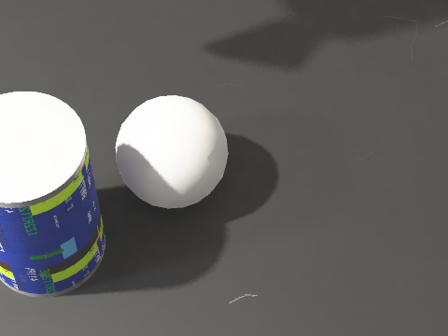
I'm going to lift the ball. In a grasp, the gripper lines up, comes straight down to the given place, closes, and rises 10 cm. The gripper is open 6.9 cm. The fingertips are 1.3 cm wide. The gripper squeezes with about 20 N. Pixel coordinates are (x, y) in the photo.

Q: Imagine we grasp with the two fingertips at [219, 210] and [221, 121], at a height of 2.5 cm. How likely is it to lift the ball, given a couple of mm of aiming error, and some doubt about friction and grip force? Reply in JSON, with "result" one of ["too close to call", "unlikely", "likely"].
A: {"result": "too close to call"}
